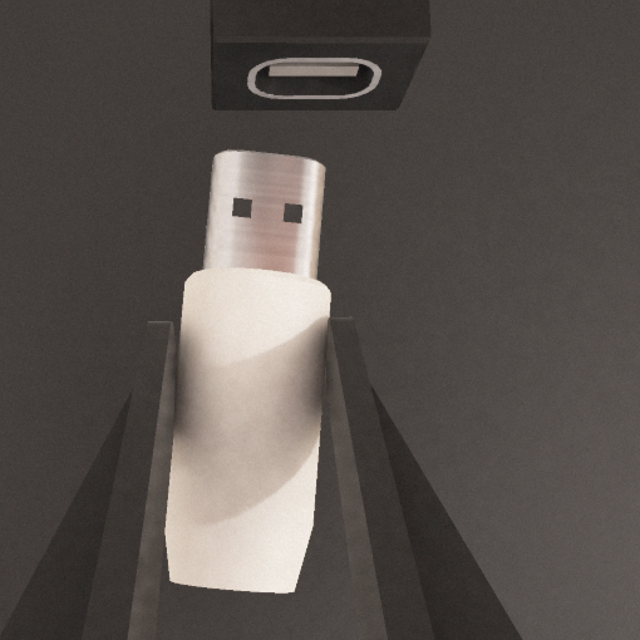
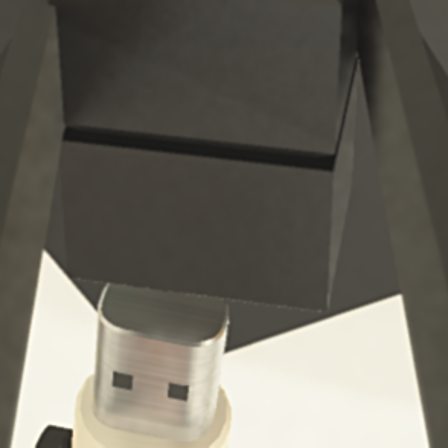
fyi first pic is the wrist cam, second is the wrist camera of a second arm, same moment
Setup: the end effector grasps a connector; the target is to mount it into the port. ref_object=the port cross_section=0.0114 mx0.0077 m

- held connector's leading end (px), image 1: (268, 164)
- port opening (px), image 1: (313, 79)
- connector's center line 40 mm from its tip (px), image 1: (232, 585)
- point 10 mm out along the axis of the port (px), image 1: (317, 177)
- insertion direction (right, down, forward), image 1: [-0.02, -0.99, 0.15]
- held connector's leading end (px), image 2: (163, 307)
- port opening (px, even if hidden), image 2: (216, 233)
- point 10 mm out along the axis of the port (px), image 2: (217, 330)
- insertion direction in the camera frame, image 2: [0.00, -0.89, -0.46]
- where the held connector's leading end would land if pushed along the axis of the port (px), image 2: (161, 224)
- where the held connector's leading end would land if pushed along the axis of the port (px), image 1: (266, 80)
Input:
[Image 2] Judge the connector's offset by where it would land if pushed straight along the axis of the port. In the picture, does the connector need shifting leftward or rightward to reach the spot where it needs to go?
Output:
It needs shifting rightward.
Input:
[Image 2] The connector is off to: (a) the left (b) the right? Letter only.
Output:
a
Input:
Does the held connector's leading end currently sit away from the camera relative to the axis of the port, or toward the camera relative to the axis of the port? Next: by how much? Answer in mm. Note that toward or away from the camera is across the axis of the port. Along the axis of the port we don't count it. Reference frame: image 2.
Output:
away, 1.3 mm
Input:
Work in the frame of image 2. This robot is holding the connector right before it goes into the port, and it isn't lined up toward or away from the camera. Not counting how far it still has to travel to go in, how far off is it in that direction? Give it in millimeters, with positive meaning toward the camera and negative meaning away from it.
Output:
-1.3 mm
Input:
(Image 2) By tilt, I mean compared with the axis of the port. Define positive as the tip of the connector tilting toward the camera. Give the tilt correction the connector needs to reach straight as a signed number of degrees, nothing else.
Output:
-3.3
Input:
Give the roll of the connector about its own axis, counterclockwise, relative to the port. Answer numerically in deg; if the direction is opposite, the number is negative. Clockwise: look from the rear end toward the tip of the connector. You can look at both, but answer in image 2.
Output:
-2.1
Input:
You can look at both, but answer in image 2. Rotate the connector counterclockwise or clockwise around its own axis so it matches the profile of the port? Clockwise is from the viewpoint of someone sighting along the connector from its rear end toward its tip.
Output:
counterclockwise
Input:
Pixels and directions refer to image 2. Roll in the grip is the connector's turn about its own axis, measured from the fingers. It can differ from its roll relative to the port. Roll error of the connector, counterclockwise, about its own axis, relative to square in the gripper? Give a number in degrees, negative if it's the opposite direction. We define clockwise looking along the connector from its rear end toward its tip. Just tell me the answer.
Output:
-4.9
